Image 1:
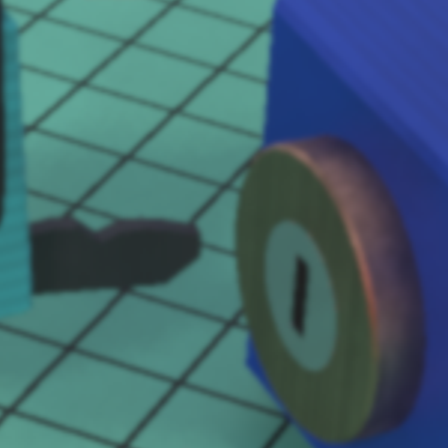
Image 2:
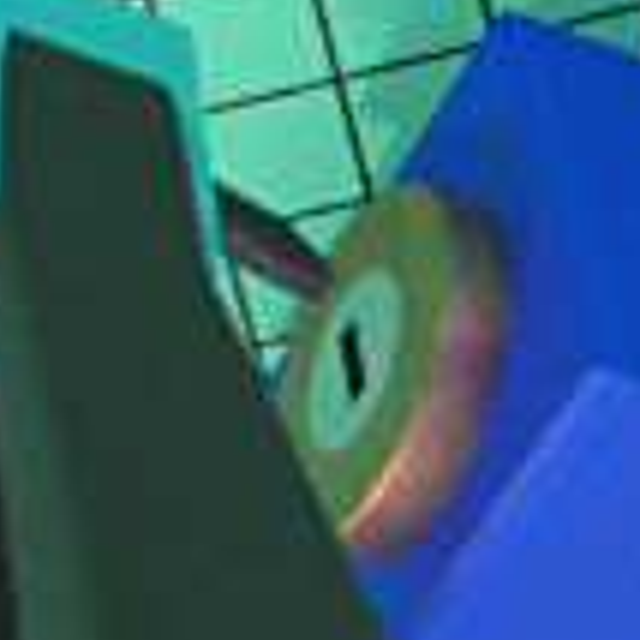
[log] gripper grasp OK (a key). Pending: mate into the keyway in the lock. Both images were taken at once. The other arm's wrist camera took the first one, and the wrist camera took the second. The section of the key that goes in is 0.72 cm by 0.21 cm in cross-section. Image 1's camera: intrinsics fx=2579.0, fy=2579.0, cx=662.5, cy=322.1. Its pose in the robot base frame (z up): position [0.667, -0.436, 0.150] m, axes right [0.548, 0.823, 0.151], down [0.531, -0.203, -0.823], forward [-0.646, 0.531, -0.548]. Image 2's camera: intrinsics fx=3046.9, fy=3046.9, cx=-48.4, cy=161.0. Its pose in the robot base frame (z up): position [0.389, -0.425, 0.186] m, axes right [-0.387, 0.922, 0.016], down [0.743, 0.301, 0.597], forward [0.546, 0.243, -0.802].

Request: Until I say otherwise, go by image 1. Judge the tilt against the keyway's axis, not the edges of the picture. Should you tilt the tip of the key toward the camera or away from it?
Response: away
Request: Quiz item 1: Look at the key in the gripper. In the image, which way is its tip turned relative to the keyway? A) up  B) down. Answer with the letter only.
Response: B
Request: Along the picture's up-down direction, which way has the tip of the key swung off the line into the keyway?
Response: Downward
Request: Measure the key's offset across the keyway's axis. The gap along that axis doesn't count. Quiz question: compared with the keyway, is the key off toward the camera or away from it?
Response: Away from it
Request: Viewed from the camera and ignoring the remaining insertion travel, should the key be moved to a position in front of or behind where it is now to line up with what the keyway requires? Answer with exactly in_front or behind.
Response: in_front
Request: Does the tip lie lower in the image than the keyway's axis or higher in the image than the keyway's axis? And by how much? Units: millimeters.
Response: 6.5 mm higher
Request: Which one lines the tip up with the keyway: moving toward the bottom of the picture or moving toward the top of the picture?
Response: down
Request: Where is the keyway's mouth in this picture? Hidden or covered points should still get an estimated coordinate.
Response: [300, 296]
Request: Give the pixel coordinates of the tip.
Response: [198, 240]
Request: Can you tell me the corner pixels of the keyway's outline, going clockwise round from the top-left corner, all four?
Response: [297, 251], [310, 266], [303, 340], [290, 324]
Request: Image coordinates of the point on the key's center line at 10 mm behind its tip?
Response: [81, 249]
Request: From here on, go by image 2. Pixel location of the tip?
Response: [323, 284]
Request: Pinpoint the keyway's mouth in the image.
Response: [353, 360]
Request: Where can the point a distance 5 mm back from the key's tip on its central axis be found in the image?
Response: [265, 250]
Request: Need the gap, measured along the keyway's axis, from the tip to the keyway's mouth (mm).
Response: 6.4
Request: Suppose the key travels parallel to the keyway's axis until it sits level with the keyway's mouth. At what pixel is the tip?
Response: [407, 311]
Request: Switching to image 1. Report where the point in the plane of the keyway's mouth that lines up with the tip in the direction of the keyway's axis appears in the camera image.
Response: [265, 227]
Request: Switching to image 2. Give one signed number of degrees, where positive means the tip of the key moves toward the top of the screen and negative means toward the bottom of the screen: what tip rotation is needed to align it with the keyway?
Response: 11
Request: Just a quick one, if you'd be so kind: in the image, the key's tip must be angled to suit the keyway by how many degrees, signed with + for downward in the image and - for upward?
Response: -11°
